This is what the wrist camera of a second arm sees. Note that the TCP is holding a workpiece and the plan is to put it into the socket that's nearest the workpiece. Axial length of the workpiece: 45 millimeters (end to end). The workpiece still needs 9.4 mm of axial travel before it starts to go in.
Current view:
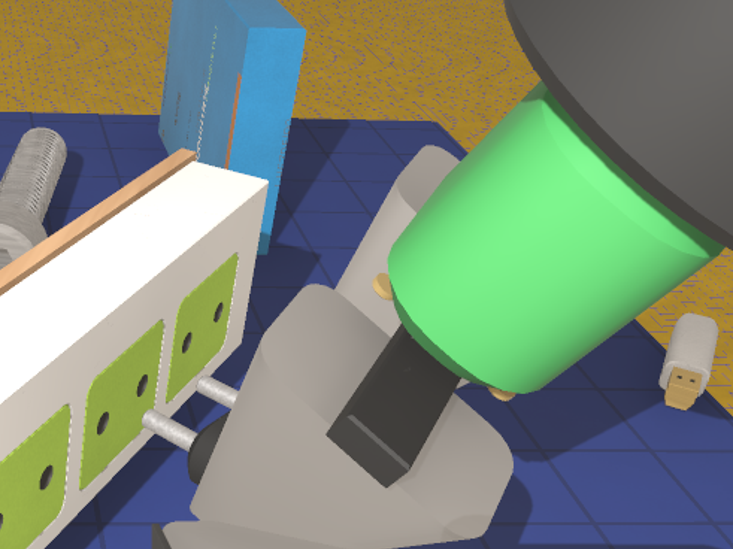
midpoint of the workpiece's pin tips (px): (174, 399)
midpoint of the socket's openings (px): (123, 403)
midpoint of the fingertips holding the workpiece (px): (267, 471)
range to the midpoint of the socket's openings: 26.1 cm
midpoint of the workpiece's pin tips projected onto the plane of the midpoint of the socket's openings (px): (137, 386)

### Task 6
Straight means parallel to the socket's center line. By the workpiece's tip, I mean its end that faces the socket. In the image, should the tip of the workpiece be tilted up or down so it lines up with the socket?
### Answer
down

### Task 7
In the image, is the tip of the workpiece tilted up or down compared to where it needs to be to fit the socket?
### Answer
up

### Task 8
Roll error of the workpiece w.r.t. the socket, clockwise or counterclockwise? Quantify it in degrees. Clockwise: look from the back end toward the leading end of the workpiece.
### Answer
counterclockwise, 3°

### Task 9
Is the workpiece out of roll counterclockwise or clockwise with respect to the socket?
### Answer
counterclockwise

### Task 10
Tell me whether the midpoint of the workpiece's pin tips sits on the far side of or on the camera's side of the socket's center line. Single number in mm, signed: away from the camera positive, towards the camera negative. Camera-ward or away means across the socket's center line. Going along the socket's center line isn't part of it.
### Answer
5.0

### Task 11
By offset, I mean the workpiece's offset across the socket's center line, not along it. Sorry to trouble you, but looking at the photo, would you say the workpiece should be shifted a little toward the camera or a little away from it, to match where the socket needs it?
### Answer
toward

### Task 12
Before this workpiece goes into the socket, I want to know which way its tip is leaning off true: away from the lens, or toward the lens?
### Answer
Away from the lens

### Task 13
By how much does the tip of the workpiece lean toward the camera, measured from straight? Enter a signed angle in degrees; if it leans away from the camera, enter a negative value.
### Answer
-12°

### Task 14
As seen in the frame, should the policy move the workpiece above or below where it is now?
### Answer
Below

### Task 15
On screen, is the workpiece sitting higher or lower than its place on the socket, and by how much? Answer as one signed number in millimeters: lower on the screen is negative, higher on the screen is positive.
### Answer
+4.9 mm
